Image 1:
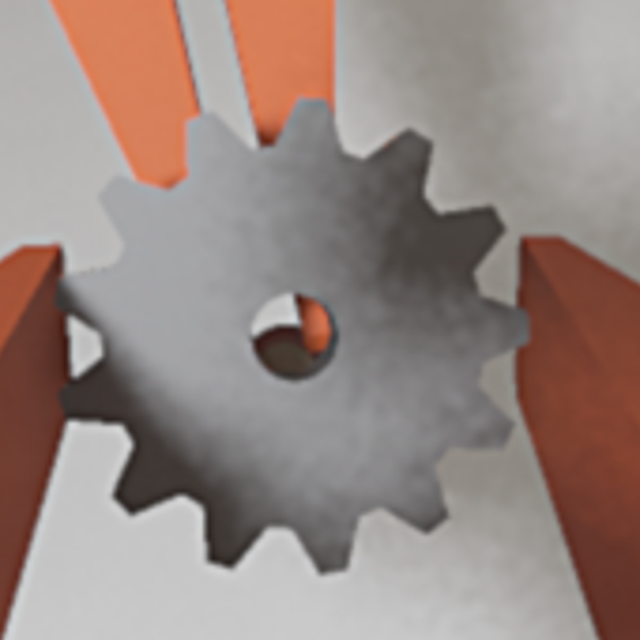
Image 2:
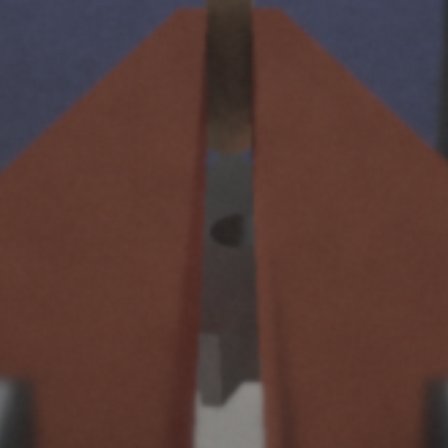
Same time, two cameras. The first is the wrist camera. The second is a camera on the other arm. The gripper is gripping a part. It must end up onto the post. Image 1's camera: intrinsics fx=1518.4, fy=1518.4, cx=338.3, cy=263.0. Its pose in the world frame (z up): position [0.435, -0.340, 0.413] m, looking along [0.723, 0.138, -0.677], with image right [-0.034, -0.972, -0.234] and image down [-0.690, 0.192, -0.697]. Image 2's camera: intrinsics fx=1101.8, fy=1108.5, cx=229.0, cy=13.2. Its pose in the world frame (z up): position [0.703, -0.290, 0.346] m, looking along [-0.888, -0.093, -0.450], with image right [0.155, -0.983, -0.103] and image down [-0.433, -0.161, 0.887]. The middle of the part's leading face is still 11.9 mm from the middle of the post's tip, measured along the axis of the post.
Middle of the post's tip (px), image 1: (285, 373)
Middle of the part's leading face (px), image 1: (288, 330)
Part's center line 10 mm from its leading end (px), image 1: (293, 336)
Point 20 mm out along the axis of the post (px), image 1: (284, 375)
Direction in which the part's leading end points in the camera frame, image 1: [-0.09, -0.02, 1.00]
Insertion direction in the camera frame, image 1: [-0.03, 0.06, 1.00]
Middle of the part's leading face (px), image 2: (238, 230)
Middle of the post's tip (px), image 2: (229, 143)
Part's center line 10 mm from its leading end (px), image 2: (241, 287)
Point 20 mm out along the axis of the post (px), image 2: (229, 264)
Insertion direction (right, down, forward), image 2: [0.00, -0.95, -0.30]
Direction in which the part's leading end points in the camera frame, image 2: [-0.04, -0.92, -0.38]
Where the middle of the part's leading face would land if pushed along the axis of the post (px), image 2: (239, 156)
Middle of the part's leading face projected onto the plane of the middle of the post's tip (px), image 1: (288, 332)
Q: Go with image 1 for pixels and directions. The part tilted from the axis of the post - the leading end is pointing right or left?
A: Left
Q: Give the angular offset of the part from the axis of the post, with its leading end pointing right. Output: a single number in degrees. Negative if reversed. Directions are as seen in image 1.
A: -3
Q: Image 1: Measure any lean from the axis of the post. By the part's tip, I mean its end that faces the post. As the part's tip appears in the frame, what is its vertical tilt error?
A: Tip tilted up
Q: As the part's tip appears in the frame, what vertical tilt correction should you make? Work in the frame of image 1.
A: Tip tilted down
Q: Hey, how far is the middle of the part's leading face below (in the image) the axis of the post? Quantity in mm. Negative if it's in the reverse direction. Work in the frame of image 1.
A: -4.6
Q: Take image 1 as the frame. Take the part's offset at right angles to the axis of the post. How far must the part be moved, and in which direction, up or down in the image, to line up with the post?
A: 4.6 mm down
